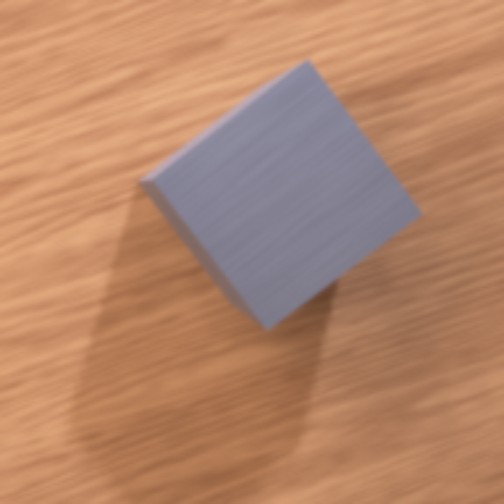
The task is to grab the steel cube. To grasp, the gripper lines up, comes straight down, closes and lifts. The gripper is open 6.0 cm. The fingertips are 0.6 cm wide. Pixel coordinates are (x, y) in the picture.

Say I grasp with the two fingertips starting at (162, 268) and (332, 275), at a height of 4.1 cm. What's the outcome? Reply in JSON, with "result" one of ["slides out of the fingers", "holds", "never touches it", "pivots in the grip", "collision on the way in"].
{"result": "slides out of the fingers"}
